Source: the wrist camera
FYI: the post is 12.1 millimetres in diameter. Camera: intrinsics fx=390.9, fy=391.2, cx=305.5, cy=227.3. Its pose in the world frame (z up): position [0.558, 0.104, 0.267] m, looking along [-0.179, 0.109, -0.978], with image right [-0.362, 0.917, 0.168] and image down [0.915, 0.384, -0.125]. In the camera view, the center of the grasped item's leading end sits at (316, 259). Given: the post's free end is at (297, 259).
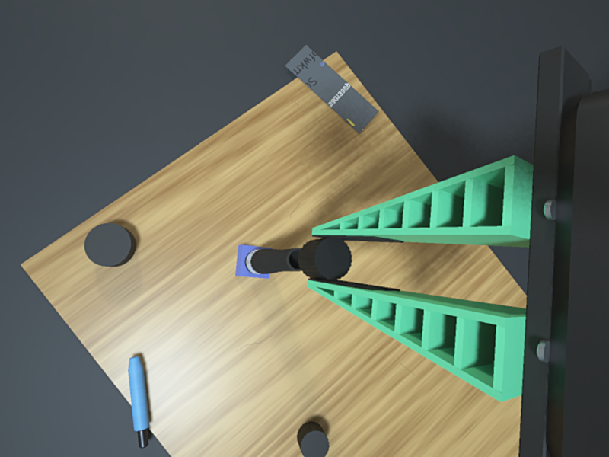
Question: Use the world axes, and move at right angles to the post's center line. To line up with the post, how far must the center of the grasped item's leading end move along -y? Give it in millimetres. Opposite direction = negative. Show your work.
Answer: Move down in the image ≈ -0.3 mm, along [0.91, 0.42, -0.04]
Move farther from the camera ≈ 0.6 mm, along [-0.42, 0.87, -0.26]
y: -0.3 × 0.42 + 0.6 × 0.87 = 0.4 mm
Answer: -0.4

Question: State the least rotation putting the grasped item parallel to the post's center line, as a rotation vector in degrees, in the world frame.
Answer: [1, 0, 0]

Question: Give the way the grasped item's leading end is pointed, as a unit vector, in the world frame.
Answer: [0.08, -0.26, -0.96]
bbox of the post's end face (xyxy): [286, 247, 308, 271]
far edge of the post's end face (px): (308, 259)
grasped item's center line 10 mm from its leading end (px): (326, 258)
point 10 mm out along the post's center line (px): (306, 259)
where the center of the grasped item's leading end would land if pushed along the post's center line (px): (296, 260)
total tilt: 1 degree
